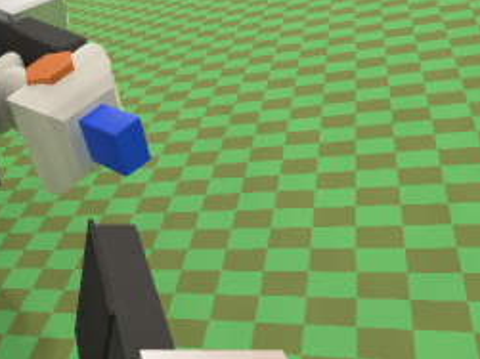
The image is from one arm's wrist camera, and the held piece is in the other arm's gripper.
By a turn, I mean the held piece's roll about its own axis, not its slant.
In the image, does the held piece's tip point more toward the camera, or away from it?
toward
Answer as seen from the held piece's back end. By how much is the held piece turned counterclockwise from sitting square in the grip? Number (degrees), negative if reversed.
-10
